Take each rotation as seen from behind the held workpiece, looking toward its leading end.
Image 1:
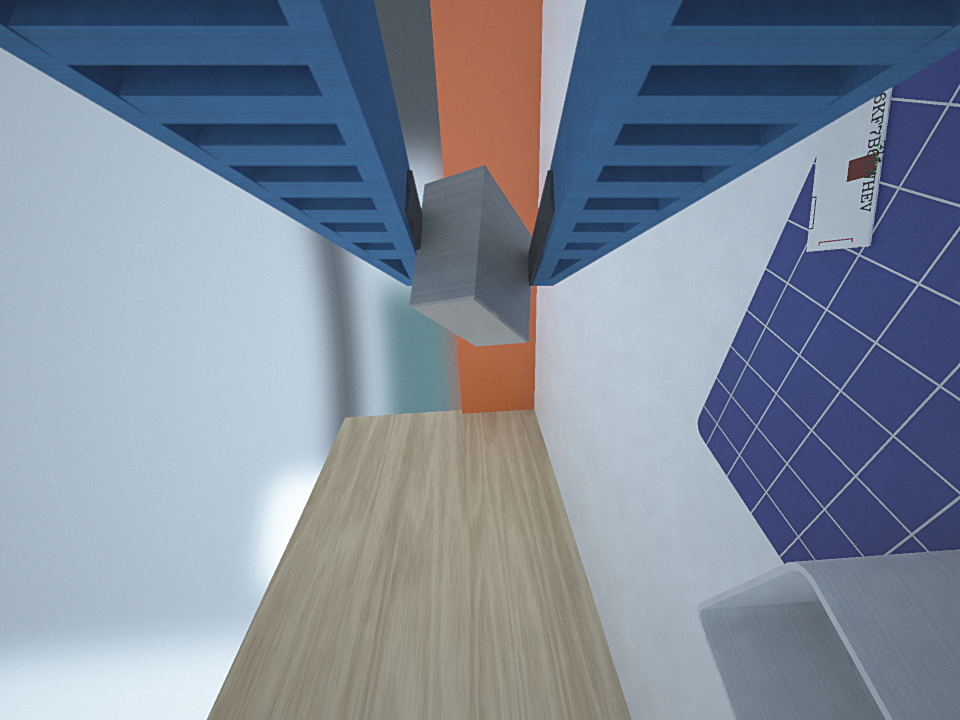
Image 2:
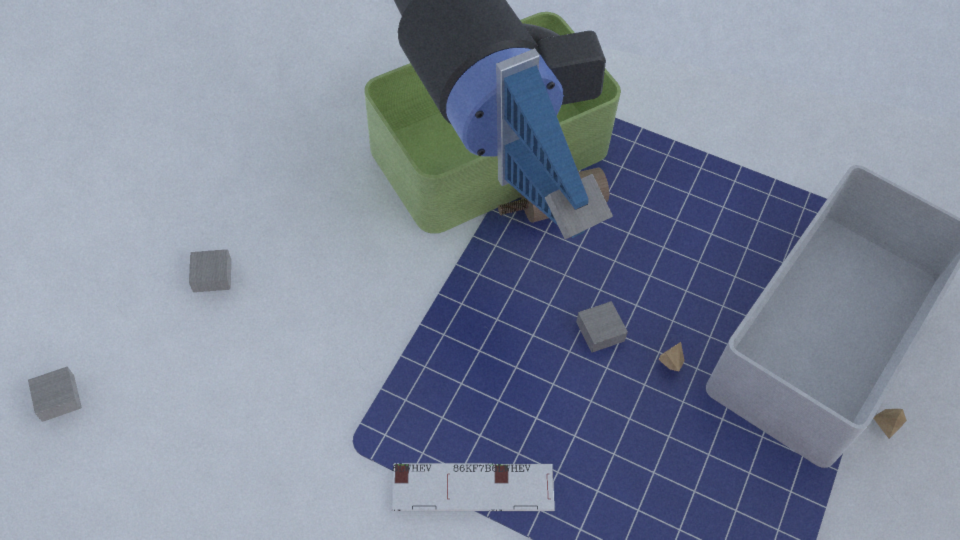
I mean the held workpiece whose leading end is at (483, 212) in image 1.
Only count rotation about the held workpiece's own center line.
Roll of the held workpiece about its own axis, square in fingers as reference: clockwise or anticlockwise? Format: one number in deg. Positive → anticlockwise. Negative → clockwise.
+27.4
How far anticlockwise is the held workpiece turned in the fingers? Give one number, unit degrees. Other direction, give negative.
+27.4
